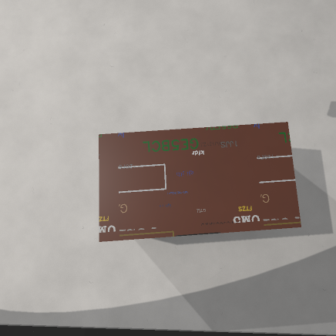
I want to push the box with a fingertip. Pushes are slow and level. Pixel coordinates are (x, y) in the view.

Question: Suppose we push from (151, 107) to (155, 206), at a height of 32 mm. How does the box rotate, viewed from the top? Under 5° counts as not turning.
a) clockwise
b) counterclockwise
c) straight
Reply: b
